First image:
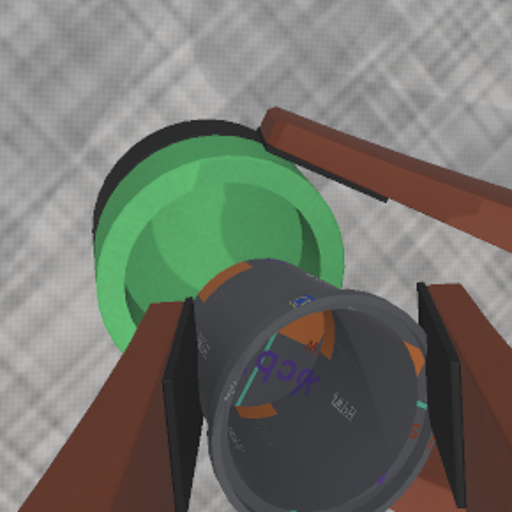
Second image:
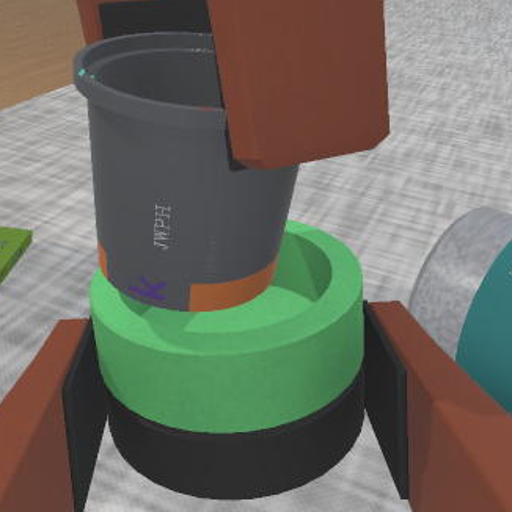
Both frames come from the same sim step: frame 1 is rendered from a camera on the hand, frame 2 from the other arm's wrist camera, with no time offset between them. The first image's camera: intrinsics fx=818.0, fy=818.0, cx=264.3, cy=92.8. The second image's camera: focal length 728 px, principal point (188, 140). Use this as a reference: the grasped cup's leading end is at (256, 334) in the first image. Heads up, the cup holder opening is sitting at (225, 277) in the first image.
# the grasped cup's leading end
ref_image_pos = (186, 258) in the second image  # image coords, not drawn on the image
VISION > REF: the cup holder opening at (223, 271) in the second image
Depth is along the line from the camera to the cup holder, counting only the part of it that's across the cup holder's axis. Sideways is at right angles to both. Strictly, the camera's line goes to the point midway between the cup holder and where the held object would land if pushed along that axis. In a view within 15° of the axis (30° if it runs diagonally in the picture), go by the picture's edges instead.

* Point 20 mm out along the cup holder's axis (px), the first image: (252, 343)
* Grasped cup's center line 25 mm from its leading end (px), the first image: (326, 410)
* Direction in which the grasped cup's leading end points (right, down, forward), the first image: [-0.35, -0.10, 0.93]
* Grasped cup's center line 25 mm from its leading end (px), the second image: (200, 82)
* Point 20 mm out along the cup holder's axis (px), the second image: (212, 141)
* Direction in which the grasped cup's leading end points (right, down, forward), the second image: [-0.07, 0.92, 0.39]
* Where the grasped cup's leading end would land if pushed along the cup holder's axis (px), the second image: (190, 296)
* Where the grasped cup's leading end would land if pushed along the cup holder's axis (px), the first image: (248, 316)
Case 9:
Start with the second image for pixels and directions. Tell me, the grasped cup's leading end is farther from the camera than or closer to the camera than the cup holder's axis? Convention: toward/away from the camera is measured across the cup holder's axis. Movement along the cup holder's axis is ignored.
Closer
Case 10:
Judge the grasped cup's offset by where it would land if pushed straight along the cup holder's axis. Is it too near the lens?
Yes
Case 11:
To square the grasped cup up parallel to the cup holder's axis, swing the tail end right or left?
Left
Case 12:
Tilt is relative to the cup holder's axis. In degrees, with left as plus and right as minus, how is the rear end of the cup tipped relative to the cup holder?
-9.0°
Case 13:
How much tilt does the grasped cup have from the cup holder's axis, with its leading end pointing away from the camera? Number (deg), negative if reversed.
4.5
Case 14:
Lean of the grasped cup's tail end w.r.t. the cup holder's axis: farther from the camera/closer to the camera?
Closer
